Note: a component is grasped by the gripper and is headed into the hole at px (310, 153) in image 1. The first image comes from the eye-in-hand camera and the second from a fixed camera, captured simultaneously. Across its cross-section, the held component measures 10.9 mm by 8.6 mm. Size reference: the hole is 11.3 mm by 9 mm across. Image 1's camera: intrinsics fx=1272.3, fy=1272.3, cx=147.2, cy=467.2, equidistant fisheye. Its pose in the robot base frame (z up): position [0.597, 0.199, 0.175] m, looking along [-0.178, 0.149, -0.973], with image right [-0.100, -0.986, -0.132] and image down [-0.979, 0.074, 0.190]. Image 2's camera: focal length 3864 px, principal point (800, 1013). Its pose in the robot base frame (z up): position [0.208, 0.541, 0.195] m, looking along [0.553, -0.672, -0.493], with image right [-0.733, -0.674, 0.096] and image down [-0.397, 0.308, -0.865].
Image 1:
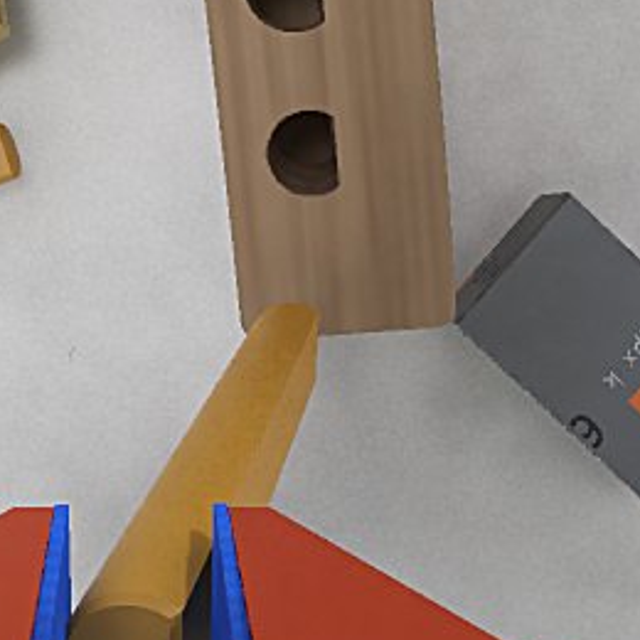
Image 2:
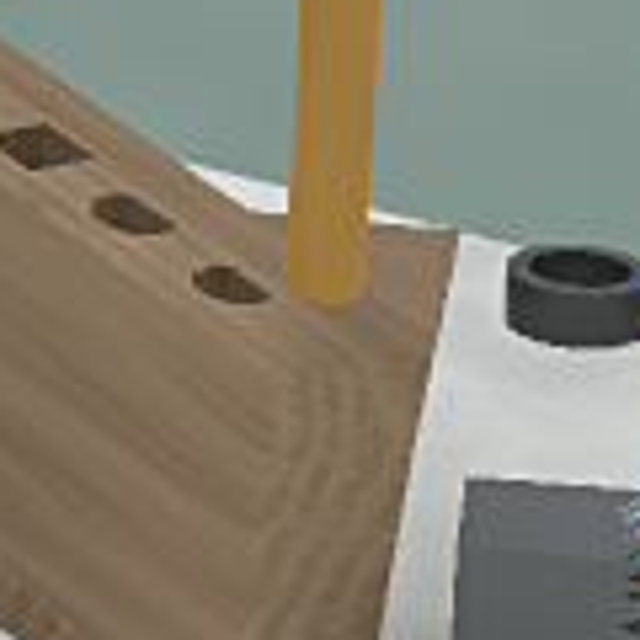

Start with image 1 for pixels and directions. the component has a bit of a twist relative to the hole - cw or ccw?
cw
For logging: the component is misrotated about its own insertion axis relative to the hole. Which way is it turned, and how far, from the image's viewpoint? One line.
clockwise 7 degrees
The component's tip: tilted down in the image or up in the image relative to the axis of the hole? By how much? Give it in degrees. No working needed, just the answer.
1° up
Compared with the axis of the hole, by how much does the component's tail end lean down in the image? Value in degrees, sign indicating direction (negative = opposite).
1
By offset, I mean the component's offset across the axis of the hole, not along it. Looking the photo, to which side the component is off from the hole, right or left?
Left
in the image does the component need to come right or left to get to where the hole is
right
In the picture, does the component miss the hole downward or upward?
It misses downward in the picture.
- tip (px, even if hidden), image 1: (293, 343)
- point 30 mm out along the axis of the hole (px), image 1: (313, 184)
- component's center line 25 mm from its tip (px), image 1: (263, 405)
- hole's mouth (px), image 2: (233, 283)
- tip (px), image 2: (324, 286)
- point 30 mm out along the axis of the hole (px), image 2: (262, 85)
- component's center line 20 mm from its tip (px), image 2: (332, 155)
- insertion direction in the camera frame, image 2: [-0.22, 0.79, 0.58]
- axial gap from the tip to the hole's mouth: 11.5 mm
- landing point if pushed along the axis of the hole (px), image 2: (312, 362)
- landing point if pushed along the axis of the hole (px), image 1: (293, 321)
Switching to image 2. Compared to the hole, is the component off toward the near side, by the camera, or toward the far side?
Toward the near side, 19.0 mm.
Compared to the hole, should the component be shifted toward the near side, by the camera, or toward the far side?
Toward the far side, 19.0 mm.
